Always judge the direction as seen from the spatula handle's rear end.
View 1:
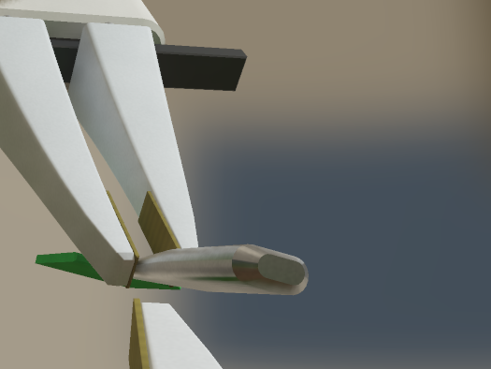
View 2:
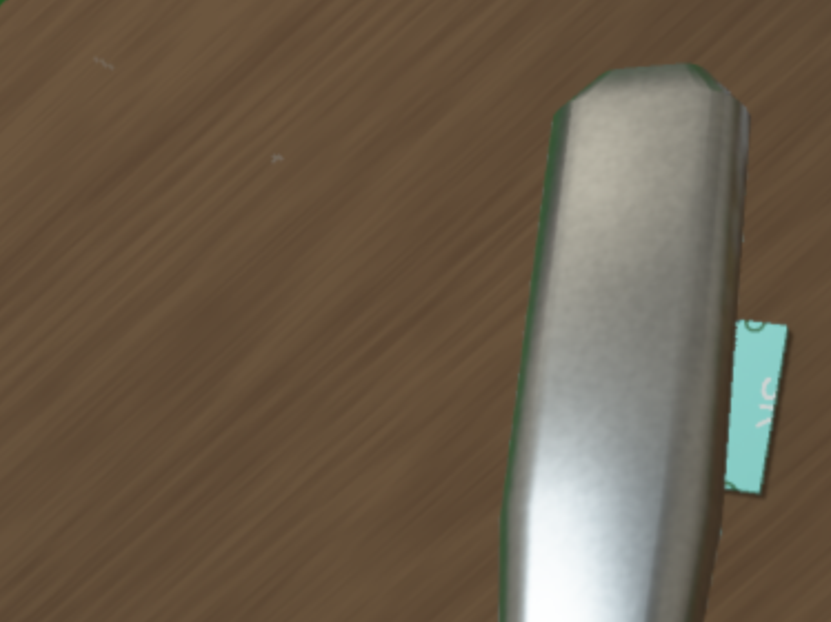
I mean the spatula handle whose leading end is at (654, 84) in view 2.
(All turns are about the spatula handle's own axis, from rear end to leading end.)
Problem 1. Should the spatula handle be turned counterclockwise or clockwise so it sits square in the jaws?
Clockwise
